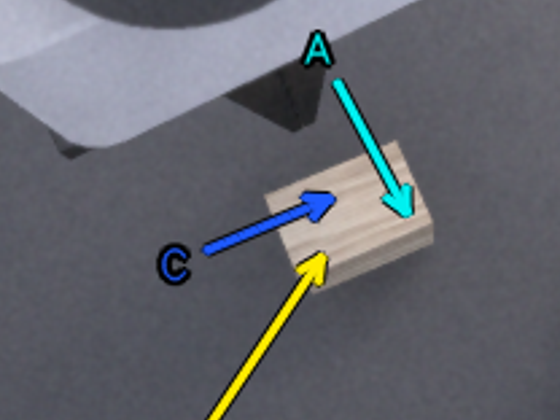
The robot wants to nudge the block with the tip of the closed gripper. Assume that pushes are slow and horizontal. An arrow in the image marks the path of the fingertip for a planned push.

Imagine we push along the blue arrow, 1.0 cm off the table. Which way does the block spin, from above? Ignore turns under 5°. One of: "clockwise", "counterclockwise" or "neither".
clockwise

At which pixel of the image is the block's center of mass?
(353, 220)
